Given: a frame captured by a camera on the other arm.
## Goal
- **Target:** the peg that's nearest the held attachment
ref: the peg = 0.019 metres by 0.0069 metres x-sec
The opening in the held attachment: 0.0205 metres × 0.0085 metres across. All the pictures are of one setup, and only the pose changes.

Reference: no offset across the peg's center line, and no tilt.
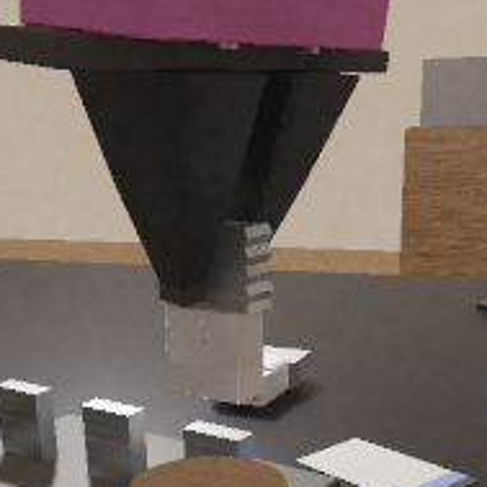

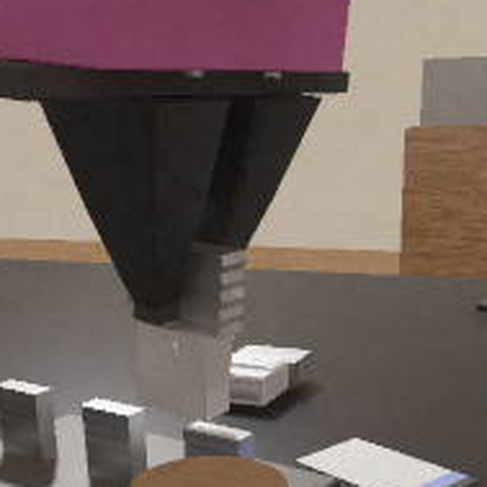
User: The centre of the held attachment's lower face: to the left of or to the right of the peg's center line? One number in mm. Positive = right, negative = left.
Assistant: -10

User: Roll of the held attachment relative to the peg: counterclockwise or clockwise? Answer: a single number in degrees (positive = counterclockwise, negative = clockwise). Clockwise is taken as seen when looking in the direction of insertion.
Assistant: 2

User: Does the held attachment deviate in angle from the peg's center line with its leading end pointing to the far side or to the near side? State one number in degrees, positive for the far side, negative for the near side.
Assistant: 3

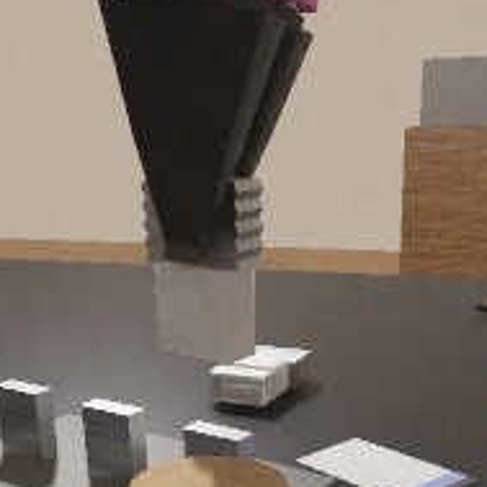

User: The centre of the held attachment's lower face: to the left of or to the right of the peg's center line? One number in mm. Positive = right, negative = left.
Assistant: -2

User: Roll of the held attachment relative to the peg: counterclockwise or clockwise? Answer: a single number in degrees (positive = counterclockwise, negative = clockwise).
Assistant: -2

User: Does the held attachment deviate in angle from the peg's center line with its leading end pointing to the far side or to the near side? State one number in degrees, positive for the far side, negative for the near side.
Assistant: 0

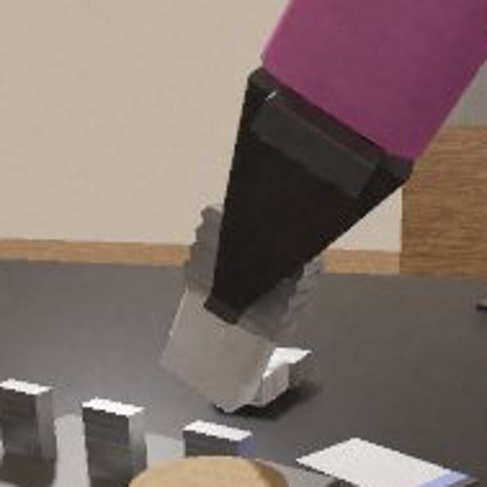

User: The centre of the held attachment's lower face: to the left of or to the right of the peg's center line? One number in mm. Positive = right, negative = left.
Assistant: -3

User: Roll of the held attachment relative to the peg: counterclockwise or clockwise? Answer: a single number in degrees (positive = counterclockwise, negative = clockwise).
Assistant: 3

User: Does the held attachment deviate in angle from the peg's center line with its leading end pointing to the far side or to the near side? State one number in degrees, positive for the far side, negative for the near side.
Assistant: 16

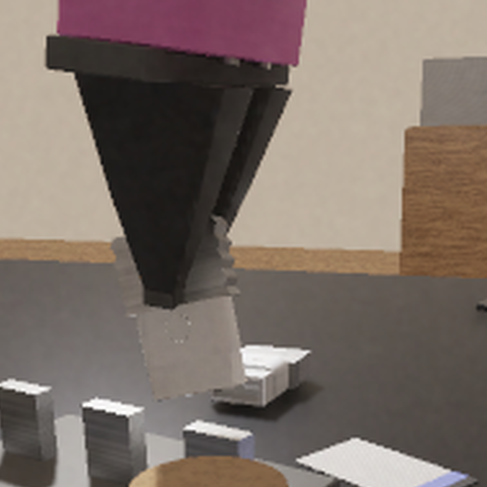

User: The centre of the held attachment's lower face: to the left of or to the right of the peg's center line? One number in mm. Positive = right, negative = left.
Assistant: -4

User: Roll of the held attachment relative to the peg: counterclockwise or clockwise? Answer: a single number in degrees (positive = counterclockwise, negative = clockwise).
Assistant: 20

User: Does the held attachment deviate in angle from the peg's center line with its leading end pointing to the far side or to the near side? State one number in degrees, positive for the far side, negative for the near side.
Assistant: -14

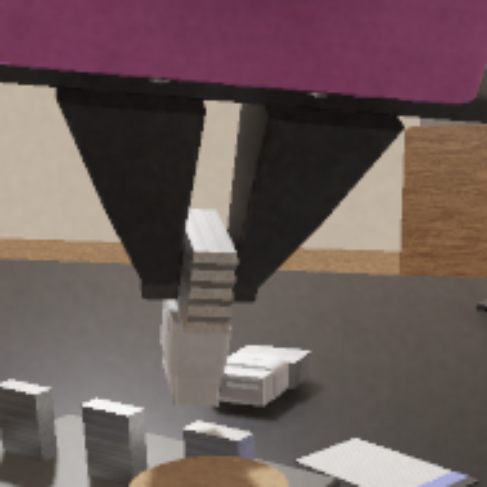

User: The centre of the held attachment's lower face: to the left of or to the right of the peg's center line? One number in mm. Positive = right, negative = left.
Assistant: -7

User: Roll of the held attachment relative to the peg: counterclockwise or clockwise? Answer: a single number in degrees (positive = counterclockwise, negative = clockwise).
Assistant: -43

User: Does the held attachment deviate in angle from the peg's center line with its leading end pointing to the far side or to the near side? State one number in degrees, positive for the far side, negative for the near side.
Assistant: 14

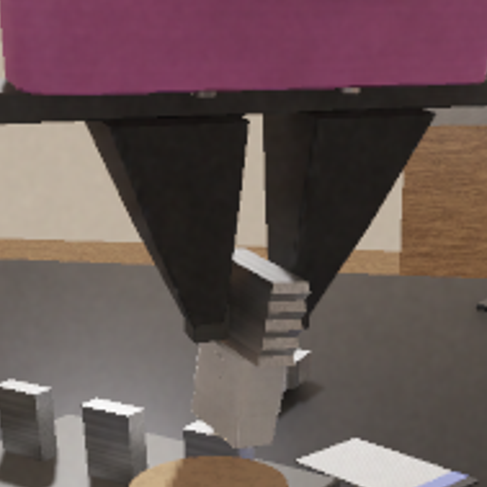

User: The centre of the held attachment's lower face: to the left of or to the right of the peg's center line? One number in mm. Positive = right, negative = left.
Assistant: 4

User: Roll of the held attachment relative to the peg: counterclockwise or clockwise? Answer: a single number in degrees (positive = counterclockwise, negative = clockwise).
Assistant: -23

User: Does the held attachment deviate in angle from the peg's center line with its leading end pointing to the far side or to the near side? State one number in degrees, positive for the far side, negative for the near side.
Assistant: 5

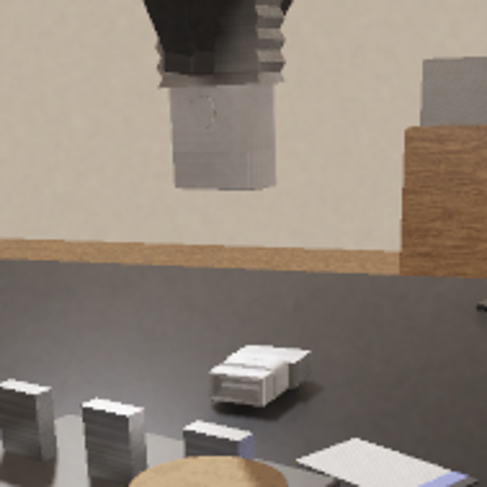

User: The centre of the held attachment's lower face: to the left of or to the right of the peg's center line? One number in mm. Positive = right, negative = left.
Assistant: 4

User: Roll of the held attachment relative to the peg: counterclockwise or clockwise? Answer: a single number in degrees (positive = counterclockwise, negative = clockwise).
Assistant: 0

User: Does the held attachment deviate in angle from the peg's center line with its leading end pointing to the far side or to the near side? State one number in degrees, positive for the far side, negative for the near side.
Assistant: 1
